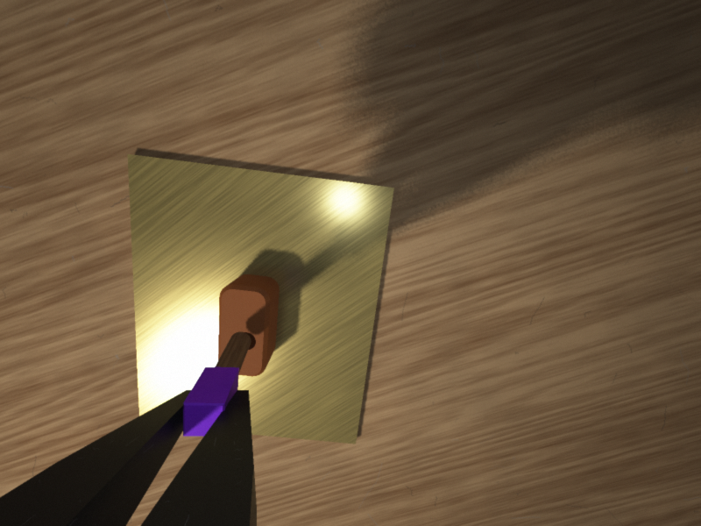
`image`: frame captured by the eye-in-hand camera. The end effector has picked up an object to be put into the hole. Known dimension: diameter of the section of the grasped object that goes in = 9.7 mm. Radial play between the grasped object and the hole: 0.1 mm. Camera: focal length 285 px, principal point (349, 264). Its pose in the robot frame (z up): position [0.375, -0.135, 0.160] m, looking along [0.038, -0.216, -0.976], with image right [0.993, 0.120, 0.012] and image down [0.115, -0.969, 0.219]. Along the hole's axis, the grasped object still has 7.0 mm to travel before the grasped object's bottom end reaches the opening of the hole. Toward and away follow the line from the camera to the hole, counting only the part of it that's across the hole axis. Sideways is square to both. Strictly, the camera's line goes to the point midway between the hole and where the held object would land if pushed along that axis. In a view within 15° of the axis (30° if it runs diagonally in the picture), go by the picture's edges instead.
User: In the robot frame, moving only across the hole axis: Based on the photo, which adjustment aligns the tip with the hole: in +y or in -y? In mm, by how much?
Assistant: -y, 4 mm
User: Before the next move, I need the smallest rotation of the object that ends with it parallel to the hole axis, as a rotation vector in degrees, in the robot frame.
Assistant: [1, -8, 0]
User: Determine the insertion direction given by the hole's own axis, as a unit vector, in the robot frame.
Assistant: [0.00, 0.00, -1.00]
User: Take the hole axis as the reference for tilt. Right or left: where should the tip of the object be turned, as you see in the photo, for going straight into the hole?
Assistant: right
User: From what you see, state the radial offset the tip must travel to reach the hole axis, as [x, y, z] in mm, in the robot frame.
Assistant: [0.4, -3.8, 0.0]
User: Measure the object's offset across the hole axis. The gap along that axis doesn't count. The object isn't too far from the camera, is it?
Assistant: No, it isn't.
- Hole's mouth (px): (246, 341)
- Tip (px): (240, 341)
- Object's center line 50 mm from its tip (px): (205, 417)
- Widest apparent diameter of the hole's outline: 20 px
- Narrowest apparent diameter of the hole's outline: 17 px
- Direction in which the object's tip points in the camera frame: [-0.15, -0.22, 0.96]
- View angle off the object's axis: 29°
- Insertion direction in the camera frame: [-0.01, -0.22, 0.98]
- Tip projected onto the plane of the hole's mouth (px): (245, 334)
